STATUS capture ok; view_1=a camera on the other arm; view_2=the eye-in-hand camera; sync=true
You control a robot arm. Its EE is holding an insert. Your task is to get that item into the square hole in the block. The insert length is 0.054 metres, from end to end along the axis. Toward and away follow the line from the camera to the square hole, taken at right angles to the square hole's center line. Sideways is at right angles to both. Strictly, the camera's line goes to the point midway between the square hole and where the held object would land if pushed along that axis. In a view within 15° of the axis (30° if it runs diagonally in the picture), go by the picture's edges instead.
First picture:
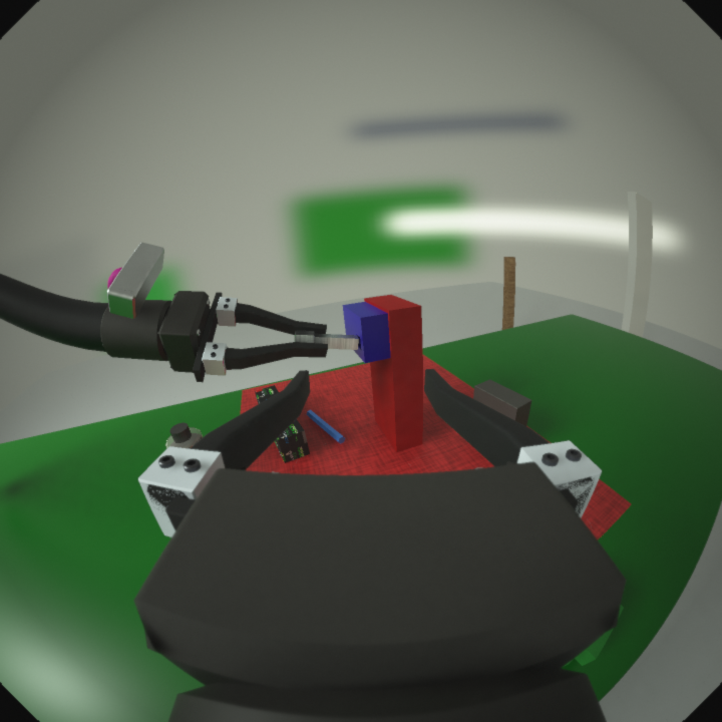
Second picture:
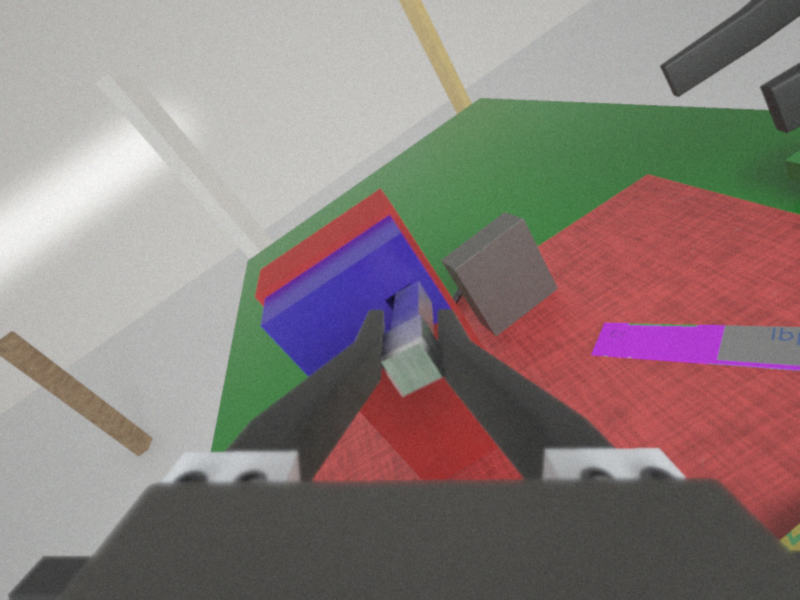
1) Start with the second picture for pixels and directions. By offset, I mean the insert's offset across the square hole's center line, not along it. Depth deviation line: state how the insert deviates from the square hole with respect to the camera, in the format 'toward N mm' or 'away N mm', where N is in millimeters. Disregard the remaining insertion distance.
toward 2 mm
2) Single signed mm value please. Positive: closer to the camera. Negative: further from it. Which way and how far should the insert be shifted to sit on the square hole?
-2
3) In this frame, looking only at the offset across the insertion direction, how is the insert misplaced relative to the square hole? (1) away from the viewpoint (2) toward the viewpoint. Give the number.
2
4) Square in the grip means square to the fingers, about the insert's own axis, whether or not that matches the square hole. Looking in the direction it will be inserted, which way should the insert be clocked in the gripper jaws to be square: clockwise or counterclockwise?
Clockwise
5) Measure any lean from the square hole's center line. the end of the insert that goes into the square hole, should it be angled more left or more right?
left
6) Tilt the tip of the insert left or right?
Left
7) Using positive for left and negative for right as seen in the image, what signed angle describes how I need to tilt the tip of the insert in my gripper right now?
10°
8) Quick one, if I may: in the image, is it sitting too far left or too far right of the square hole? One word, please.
right
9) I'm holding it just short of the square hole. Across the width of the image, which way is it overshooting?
To the right.
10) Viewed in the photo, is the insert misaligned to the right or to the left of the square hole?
Right
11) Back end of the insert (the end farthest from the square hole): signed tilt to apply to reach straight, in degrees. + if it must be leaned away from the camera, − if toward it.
9°
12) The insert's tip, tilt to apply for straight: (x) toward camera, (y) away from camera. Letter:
x
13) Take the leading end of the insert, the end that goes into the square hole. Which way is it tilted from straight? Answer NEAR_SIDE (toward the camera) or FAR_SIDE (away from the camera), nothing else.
FAR_SIDE
